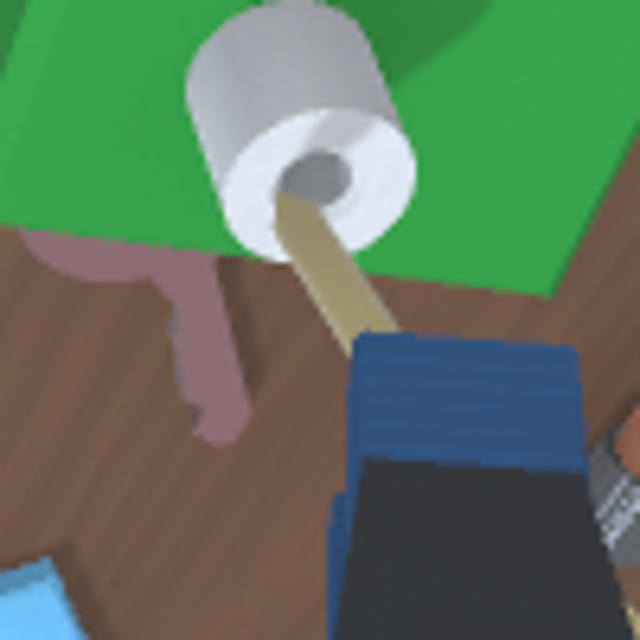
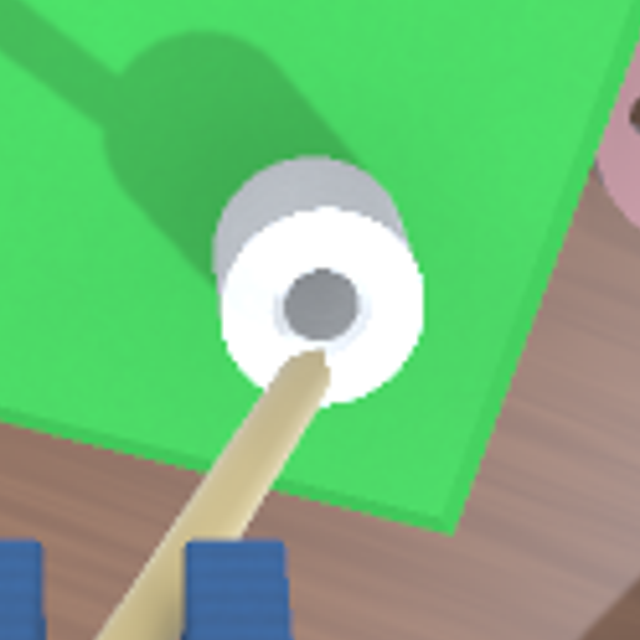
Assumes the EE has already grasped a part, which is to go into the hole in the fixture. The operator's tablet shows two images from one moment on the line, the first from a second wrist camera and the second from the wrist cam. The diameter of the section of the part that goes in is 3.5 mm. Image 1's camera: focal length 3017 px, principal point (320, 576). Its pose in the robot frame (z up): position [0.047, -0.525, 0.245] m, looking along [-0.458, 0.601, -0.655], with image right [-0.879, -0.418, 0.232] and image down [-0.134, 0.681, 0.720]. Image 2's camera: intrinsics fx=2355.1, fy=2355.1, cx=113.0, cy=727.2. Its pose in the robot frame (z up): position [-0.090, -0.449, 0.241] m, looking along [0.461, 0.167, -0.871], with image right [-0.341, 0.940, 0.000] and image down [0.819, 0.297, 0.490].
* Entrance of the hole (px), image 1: (319, 188)
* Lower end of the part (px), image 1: (278, 194)
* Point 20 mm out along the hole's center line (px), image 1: (391, 384)
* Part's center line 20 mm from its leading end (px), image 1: (357, 317)
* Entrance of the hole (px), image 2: (322, 309)
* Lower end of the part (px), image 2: (321, 352)
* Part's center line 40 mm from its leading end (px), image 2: (164, 596)
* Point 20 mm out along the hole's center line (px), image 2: (348, 421)
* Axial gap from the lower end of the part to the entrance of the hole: 0.2 mm
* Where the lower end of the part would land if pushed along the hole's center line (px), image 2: (321, 351)
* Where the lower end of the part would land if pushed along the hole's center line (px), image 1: (278, 192)

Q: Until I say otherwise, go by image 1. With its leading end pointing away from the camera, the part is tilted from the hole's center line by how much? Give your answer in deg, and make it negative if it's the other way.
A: 15

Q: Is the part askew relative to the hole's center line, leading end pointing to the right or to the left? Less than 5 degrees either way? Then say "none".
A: Left

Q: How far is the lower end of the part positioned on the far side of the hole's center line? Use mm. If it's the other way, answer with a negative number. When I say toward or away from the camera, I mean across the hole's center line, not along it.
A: -1.0

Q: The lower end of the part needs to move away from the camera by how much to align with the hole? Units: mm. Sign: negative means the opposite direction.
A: 1.0
